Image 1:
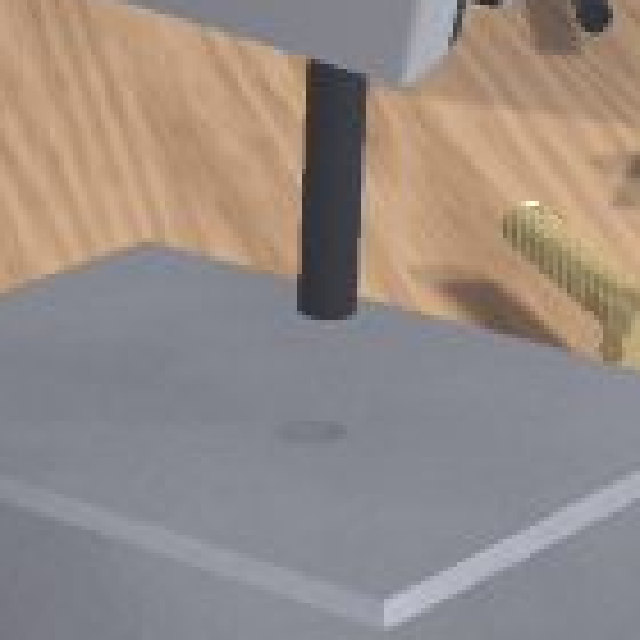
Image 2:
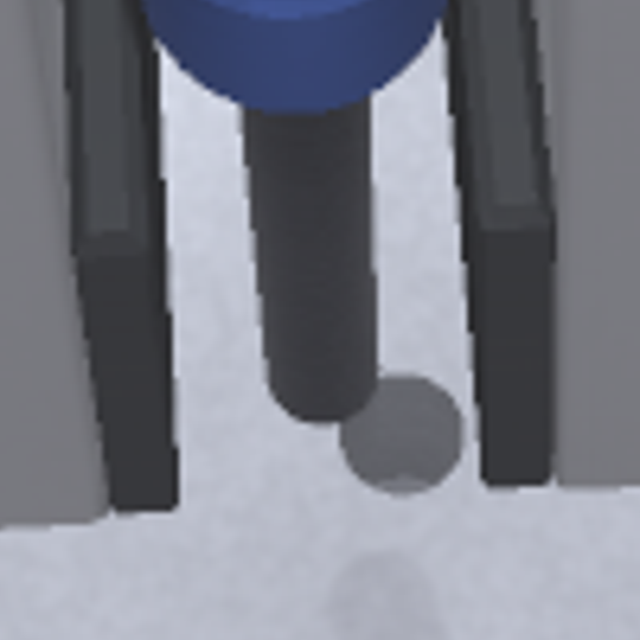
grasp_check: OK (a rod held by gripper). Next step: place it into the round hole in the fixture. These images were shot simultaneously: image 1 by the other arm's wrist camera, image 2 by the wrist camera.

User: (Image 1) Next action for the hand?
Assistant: Tilt the rod's back end 3° left, pivoting on its tip. Move the rod 1.2 mm left and 2.6 mm to the near side. Then slide it straight in.
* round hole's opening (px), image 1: [310, 431]
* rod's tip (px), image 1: [326, 309]
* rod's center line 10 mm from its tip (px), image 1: [332, 171]
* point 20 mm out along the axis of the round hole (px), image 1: [308, 153]
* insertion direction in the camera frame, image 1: [0.00, 0.96, 0.28]
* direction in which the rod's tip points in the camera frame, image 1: [-0.05, 0.95, 0.29]
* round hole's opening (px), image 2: [402, 434]
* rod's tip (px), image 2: [322, 371]
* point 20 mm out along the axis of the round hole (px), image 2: [399, 269]
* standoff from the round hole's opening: 7.9 mm
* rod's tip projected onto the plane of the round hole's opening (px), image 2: [326, 432]
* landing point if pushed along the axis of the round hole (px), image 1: [327, 418]
